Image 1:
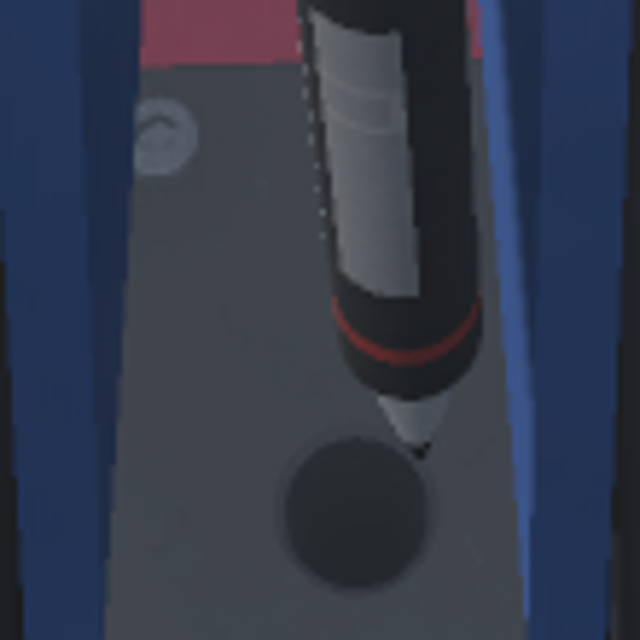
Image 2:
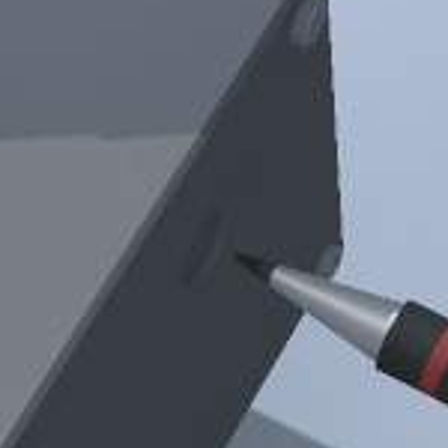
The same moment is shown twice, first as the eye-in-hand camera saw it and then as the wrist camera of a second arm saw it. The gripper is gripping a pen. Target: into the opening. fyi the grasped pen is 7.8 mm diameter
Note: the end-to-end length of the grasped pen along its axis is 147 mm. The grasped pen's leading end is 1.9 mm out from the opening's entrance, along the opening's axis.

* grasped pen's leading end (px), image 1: [419, 453]
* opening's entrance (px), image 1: [356, 507]
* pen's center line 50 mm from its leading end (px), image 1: [386, 53]
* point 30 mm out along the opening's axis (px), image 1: [330, 284]
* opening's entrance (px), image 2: [205, 249]
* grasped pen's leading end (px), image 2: [235, 255]
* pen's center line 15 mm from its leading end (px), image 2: [365, 320]
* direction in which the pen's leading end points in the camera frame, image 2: [-0.88, -0.45, 0.19]
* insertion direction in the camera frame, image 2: [-0.88, -0.43, 0.18]
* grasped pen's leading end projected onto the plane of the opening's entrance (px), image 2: [219, 248]
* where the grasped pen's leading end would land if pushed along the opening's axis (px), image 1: [420, 466]

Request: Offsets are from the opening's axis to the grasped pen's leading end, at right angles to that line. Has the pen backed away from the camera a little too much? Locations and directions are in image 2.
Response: Yes

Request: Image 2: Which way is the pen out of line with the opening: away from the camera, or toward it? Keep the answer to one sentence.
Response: It is out of line away from the camera.
